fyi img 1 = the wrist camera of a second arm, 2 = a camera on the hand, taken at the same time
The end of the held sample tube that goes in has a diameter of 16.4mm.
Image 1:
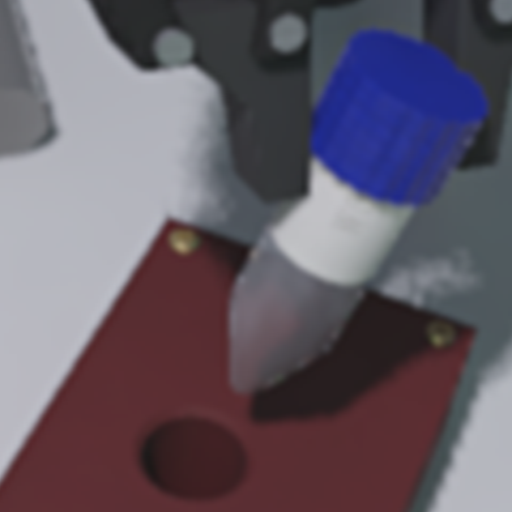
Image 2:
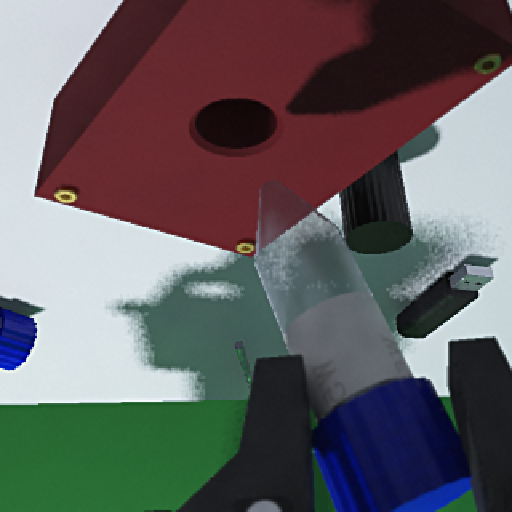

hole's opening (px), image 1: [194, 452]
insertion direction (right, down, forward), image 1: [-0.03, 0.58, 0.81]
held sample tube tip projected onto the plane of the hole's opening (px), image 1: [233, 446]
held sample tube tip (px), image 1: [243, 385]

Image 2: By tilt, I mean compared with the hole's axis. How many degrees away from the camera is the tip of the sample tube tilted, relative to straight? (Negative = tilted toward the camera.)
3.0°

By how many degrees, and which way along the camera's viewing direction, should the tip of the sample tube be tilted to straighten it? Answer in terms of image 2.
3.0° toward the camera
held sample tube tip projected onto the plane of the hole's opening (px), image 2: [267, 126]
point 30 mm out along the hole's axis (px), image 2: [237, 261]
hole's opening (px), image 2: [236, 129]

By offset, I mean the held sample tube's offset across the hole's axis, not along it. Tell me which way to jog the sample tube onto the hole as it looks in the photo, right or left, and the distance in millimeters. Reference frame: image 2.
Left, 6.3 millimeters
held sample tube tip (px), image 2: [270, 186]

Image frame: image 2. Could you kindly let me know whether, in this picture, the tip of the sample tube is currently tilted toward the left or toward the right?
The tip is tilted toward the left.

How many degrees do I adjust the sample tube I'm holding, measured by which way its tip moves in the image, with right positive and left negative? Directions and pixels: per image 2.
17.7°

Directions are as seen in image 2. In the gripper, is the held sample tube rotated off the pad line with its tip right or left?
left

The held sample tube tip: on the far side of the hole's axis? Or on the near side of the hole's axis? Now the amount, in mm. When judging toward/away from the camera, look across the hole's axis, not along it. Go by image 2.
near side, 0.4 mm
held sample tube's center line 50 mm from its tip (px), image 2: [385, 443]
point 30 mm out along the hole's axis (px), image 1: [213, 323]

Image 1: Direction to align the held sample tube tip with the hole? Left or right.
left
